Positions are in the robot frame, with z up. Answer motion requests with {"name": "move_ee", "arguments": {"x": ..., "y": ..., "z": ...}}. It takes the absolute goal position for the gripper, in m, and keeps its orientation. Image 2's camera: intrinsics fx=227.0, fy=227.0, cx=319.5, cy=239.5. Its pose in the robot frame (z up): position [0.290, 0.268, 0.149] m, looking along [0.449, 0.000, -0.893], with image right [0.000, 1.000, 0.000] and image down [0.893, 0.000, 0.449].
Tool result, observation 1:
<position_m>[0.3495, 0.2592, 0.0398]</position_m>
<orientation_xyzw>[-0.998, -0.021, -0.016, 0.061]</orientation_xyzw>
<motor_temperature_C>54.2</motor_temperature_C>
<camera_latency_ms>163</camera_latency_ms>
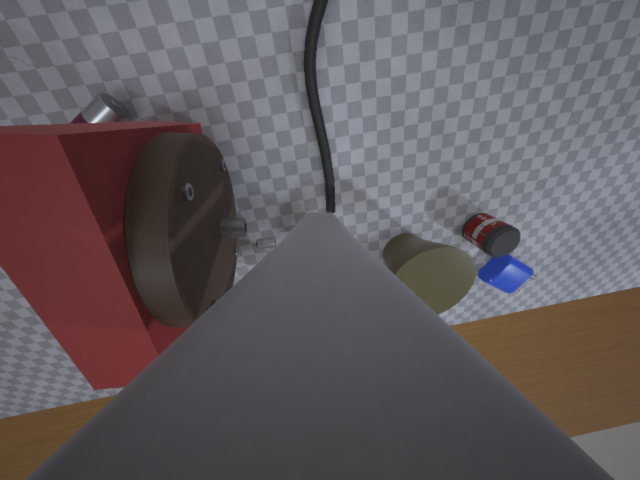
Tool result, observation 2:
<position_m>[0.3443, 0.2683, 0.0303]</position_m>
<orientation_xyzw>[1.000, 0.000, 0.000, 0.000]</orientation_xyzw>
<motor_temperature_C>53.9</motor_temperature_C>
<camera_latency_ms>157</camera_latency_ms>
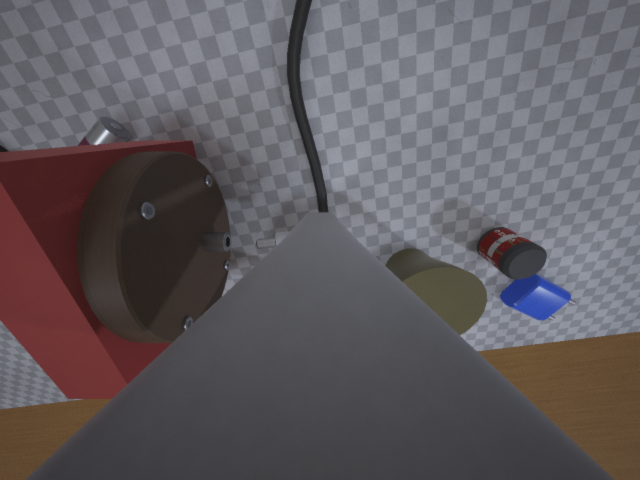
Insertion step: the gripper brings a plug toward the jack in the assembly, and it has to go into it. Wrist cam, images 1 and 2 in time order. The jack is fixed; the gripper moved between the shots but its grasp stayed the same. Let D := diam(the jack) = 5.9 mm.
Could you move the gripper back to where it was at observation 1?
{"name": "move_ee", "arguments": {"x": 0.3495, "y": 0.2592, "z": 0.0398}}
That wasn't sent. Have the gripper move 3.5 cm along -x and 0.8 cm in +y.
{"name": "move_ee", "arguments": {"x": 0.3093, "y": 0.2763, "z": 0.0303}}
